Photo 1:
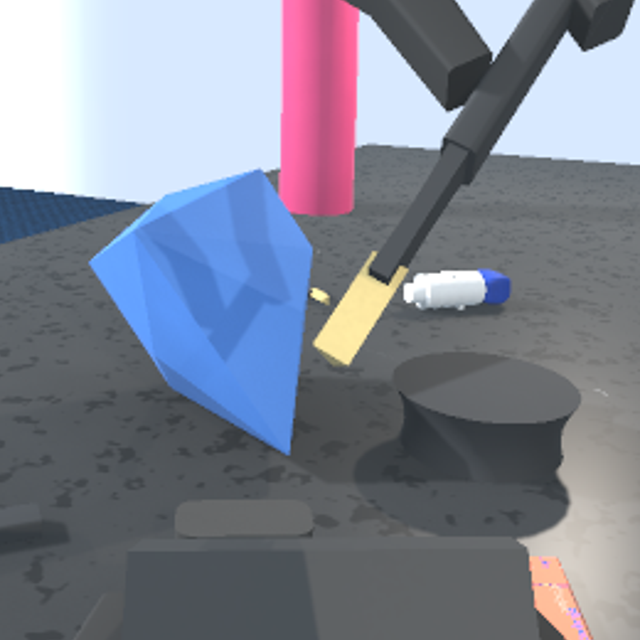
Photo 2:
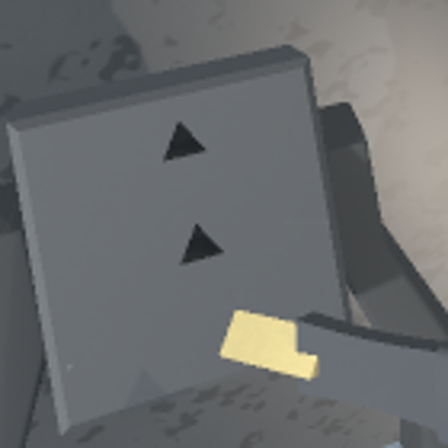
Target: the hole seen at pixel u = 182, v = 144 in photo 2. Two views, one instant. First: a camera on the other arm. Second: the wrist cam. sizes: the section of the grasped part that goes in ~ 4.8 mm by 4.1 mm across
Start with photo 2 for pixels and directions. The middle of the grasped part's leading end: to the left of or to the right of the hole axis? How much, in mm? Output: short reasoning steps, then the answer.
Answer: Leading end at [236, 335], hole at [182, 144]
Gap along the axis ≈ 20.6 mm
Pushed straight in, it lands at [216, 280]
Its miss has a component of 35.8 px right
Scale that way ≈ 8.47 px/mm
Offset = 35.8 / 8.47 = 4.2 mm
So: Right, 4.2 mm
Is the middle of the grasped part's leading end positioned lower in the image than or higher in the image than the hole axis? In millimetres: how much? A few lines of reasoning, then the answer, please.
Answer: Leading end at [236, 335], hole at [182, 144]
Gap along the axis ≈ 20.6 mm
Pushed straight in, it lands at [216, 280]
Its miss has a component of 139.8 px toward the bottom of the picture
Scale that way ≈ 8.1 px/mm
Offset = 139.8 / 8.1 = 17.3 mm
So: Lower, 17.3 mm
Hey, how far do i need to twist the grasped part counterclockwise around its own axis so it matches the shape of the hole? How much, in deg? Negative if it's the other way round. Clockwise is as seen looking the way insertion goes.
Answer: 8
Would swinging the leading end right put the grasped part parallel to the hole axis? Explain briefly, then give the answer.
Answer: Leading end at [236, 335]
20 mm back along its center line: [373, 368]
If it were straight, that would be at [262, 407]
The difference has a component of 119.5 px right
At about 10.7 px/mm, that's 119.5 / 10.7 = 11.2 mm
Its back end leans asin(11.2 / 20) = 34° that way, so its leading end points left
So: Yes
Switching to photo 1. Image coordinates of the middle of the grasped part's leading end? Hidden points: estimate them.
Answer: [330, 358]
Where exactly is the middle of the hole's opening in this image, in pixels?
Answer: [315, 564]
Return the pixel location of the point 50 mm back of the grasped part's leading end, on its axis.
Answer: [529, 48]
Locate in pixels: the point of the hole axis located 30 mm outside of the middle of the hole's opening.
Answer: [309, 331]
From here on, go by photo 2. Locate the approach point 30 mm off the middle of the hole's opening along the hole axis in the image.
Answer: [206, 196]
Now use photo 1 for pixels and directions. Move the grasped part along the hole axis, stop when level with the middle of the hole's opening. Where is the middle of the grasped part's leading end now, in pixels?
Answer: [337, 550]
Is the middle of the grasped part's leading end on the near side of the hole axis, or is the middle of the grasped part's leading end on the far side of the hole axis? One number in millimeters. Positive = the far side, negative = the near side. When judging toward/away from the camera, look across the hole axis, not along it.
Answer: -17.6
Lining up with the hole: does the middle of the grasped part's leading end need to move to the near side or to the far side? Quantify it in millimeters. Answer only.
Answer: Far side, 17.6 mm
